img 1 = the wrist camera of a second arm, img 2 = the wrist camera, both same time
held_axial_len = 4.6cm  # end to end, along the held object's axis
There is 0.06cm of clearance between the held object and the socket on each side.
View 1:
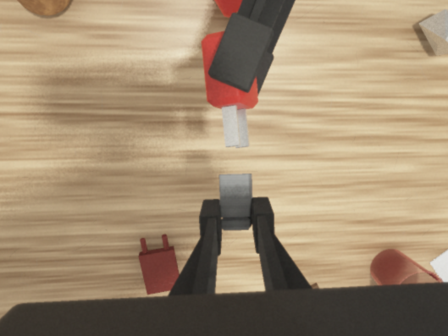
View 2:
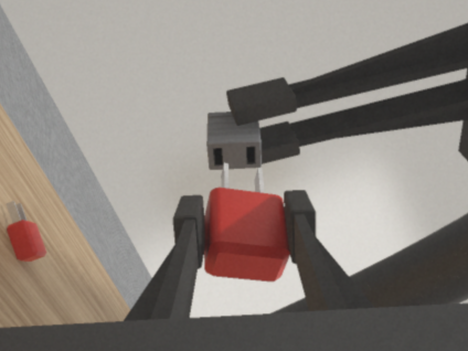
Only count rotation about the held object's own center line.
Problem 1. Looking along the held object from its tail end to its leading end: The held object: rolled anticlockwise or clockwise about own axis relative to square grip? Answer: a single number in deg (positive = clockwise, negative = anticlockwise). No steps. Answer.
14
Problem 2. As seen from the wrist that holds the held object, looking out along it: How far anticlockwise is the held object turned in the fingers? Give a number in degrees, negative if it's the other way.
-14
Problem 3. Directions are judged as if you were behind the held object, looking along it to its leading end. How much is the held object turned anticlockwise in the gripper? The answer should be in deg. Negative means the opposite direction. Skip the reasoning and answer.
-14
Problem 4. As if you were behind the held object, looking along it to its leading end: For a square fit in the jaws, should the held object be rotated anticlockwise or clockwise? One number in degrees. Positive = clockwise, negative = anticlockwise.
-14
